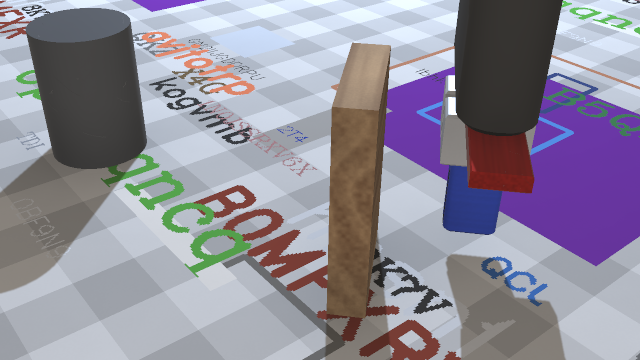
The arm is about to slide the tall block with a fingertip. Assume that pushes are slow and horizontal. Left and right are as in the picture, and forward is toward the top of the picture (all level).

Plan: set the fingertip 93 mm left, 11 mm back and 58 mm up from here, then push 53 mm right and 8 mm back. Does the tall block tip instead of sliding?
Yes.
